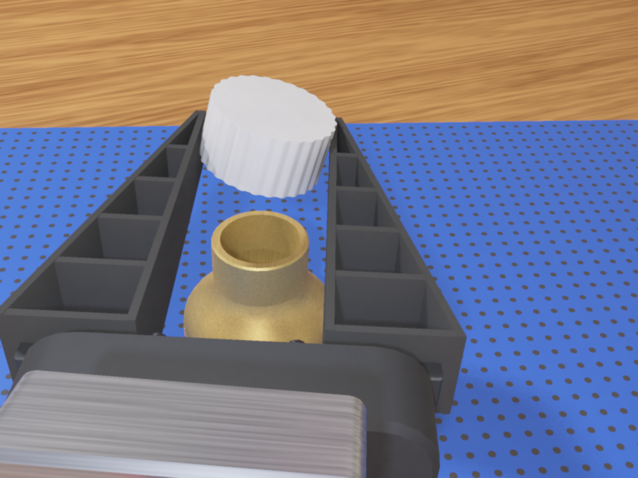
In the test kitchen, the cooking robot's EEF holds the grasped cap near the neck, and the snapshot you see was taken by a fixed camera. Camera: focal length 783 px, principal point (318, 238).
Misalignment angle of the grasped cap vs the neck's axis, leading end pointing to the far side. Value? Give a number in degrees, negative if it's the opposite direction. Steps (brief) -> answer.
Leading end at (259, 161)
20 mm back along its center line: (272, 115)
If it were straight, that would be at (259, 114)
The difference has a component of 0.2 px to the far side
At about 1.35 px/mm, that's 0.2 / 1.35 = 0.1 mm
Its upper end leans asin(0.1 / 20) = 0° that way
Final answer: 0

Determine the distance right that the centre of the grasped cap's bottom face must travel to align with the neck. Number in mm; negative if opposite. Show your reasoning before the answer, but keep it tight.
Leading end at (259, 161), neck at (260, 238)
Gap along the axis ≈ 36.9 mm
Pushed straight on, it lands at (260, 238)
Its miss has a component of 0.0 px right
Scale that way ≈ 2.47 px/mm
Offset = 0.0 / 2.47 = 0.0 mm
Final answer: 0.0

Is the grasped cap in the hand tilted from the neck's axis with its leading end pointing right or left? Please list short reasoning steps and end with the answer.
Leading end at (259, 161)
20 mm back along its center line: (272, 115)
If it were straight, that would be at (259, 114)
The difference has a component of 13.1 px right
At about 2.77 px/mm, that's 13.1 / 2.77 = 4.7 mm
Its upper end leans asin(4.7 / 20) = 14° that way, so its leading end points left
Final answer: Left
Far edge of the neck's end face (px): (260, 210)
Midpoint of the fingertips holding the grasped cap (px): (268, 131)
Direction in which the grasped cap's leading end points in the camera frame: [-0.27, 0.77, 0.57]
